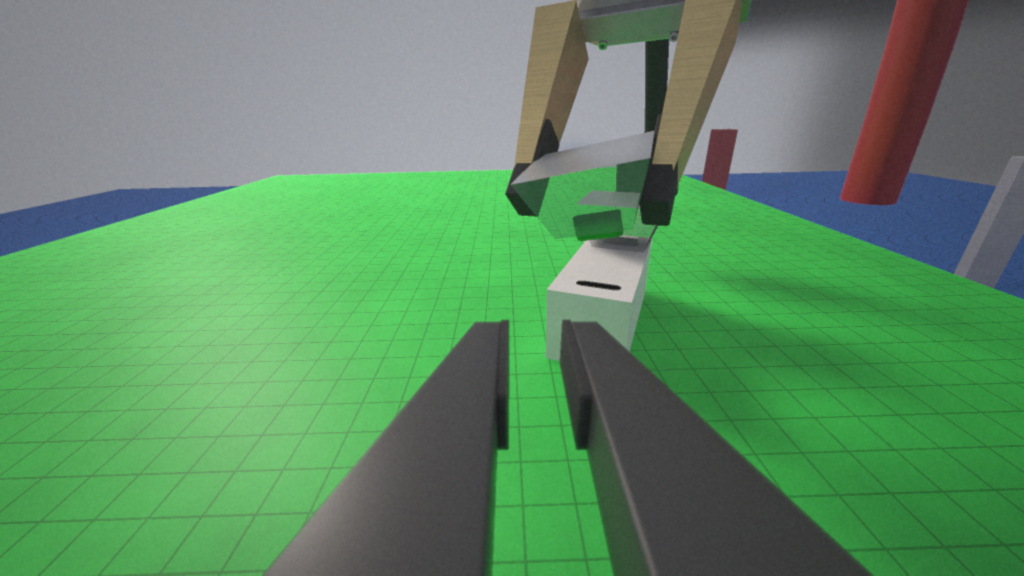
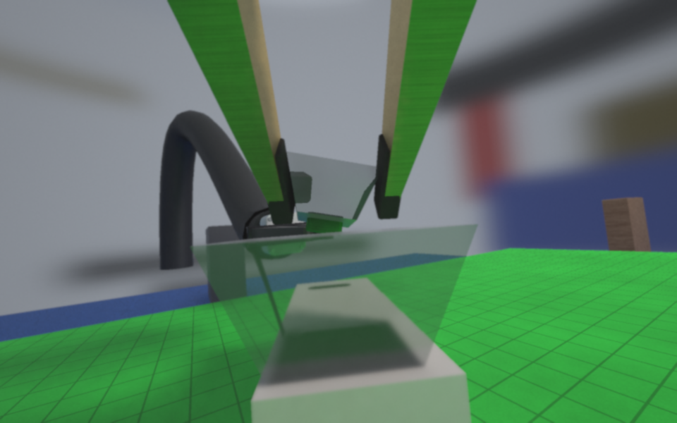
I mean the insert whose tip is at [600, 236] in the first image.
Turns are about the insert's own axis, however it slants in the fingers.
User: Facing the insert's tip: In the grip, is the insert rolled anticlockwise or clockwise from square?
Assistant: Clockwise
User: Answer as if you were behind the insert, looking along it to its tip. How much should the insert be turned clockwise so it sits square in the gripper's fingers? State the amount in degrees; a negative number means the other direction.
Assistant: 8
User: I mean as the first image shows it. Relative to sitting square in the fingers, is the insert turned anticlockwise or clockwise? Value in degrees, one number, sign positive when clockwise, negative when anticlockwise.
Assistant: -8
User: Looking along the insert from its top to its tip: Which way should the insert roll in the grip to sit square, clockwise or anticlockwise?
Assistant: Clockwise
